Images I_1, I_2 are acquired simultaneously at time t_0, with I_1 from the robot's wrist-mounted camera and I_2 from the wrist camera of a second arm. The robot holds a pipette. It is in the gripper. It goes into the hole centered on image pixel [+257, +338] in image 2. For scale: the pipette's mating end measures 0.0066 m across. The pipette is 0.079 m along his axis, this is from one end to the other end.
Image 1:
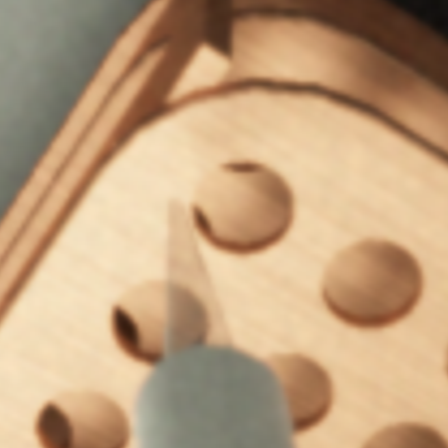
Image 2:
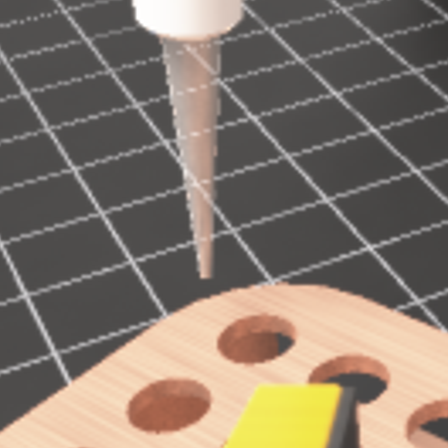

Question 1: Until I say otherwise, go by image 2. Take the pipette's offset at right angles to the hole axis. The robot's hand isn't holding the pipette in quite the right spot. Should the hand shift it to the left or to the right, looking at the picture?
It should shift it to the right.
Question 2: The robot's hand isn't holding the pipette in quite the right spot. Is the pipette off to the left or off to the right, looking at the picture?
It's off to the left.
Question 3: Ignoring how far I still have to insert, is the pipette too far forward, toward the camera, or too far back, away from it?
It's too far back.
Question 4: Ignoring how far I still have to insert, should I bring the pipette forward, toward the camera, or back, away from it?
I should bring it forward.
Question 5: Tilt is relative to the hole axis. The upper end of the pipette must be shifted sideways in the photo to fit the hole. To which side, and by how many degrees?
Left, 6°
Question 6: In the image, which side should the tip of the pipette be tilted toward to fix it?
Right
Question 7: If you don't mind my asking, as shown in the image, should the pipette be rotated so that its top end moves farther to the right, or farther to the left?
Its top end should move 6° farther to the left.
